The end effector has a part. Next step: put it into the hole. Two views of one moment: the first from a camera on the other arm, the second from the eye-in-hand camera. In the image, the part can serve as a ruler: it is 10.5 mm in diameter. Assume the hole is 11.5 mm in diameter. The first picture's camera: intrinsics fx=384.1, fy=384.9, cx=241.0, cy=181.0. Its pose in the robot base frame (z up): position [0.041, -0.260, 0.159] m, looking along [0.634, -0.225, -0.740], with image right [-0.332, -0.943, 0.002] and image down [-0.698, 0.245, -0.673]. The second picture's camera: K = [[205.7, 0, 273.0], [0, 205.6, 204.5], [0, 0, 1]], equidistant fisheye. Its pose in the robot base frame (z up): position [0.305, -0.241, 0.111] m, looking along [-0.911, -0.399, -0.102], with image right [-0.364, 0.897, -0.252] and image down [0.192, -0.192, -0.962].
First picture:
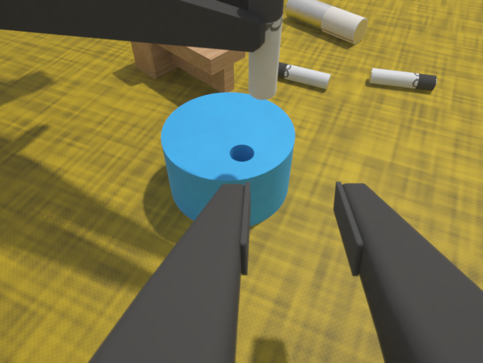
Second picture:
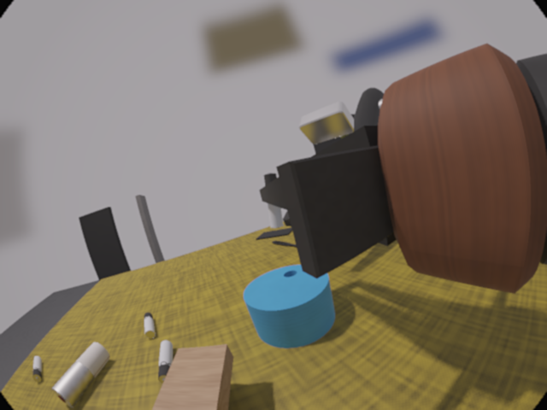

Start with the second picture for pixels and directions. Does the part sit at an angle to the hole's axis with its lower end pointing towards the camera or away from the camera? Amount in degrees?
6° towards

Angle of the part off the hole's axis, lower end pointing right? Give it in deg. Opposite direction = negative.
-7

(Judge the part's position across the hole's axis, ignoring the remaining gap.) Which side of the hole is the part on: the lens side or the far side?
the far side
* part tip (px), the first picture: (262, 90)
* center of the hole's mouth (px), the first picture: (241, 153)
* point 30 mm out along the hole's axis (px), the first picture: (242, 99)
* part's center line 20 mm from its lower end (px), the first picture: (264, 46)
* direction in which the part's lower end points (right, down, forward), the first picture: [0.01, 0.54, 0.84]
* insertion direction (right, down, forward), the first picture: [0.00, 0.67, 0.74]
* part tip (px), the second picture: (277, 227)
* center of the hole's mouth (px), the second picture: (290, 273)
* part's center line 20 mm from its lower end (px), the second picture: (273, 203)
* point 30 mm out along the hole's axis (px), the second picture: (281, 240)
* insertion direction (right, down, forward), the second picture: [0.25, 0.96, 0.10]
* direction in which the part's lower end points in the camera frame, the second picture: [0.13, 0.99, -0.01]
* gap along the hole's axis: 38.9 mm
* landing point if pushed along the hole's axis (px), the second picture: (288, 269)
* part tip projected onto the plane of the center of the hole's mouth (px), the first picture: (258, 163)
